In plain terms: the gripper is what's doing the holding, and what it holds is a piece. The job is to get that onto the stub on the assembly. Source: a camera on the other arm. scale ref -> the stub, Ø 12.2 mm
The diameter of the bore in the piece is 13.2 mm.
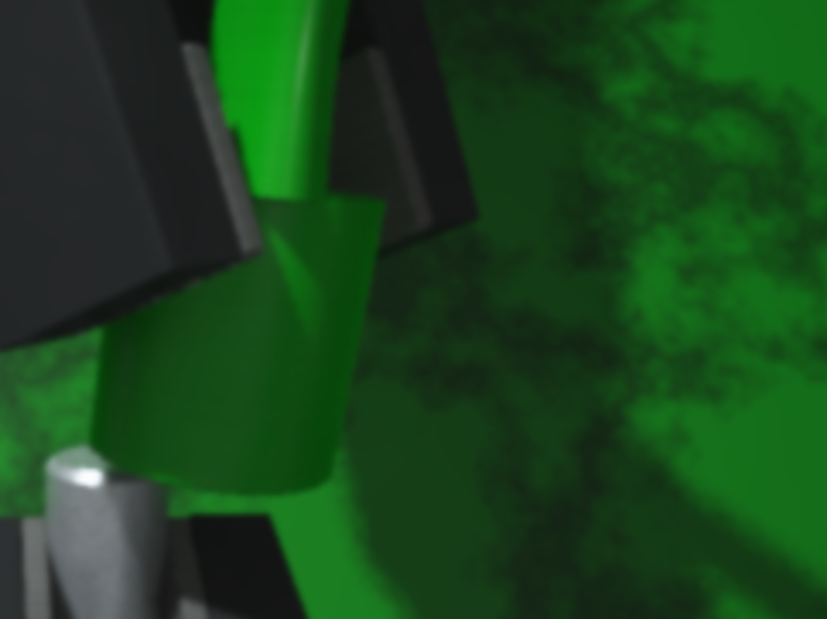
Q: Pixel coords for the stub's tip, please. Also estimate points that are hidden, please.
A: (107, 458)
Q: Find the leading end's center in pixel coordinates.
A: (207, 458)
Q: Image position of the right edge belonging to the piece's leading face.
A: (330, 472)
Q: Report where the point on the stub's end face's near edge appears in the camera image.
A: (105, 472)
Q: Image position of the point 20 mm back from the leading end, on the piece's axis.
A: (243, 230)
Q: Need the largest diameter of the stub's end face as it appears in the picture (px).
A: 106
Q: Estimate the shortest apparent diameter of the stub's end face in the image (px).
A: 27
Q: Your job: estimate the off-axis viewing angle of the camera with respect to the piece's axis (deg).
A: 75
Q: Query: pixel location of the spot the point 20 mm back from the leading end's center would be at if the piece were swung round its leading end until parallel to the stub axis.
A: (218, 228)
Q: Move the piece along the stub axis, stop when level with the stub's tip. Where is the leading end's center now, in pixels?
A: (206, 483)
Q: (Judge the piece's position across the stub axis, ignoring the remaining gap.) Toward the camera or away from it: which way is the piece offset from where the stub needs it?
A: Toward
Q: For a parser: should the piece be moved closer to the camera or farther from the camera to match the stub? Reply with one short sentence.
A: It should be moved farther from the camera.
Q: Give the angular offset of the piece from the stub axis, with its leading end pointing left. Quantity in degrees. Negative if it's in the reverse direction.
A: 6
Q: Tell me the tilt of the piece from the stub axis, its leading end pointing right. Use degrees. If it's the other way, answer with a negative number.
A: -6
